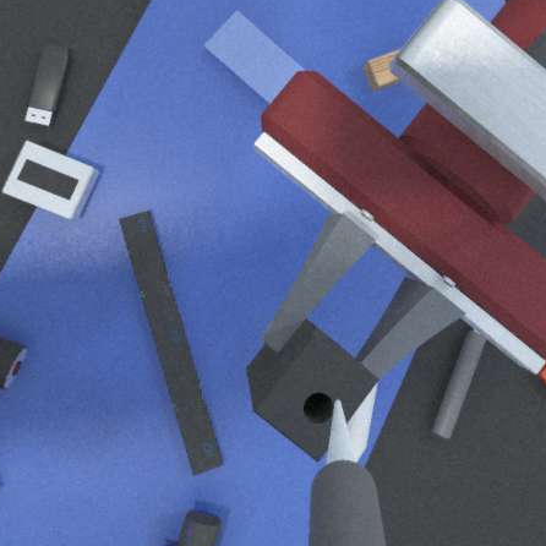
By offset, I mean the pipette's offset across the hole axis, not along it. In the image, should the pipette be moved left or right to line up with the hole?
Left
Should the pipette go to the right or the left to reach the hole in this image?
The left
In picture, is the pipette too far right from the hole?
Yes
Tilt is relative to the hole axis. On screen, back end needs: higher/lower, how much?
Higher, 6°
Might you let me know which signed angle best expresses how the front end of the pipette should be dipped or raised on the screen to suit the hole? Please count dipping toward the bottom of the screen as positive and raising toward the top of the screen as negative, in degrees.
+6°
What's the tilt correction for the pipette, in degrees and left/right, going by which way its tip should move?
8° left
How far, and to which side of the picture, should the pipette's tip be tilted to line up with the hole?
8° to the left
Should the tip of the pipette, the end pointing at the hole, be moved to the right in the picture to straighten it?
No
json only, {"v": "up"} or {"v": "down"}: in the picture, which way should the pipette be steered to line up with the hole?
{"v": "down"}
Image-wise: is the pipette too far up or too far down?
Too far up
